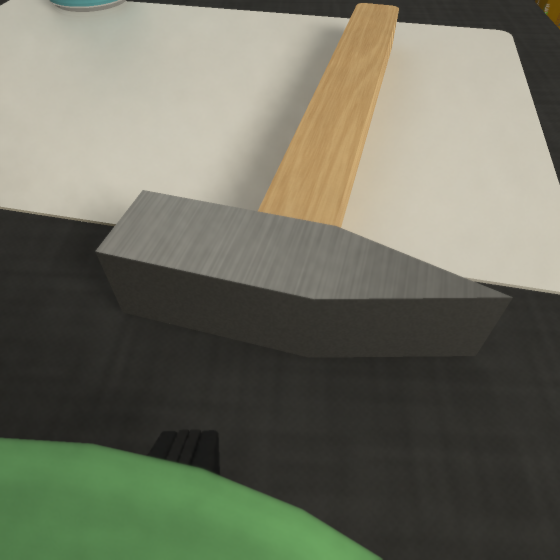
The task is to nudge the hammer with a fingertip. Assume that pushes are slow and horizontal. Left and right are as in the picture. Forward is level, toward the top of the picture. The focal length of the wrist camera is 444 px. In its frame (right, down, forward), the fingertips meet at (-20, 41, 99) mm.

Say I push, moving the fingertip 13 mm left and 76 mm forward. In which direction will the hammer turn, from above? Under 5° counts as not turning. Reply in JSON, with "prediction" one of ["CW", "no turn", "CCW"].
{"prediction": "CW"}

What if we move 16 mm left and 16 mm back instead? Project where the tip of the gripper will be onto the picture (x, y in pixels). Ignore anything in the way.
(103, 545)

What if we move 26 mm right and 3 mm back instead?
(309, 477)

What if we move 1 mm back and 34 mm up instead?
(159, 401)

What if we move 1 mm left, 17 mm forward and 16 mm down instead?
(204, 421)
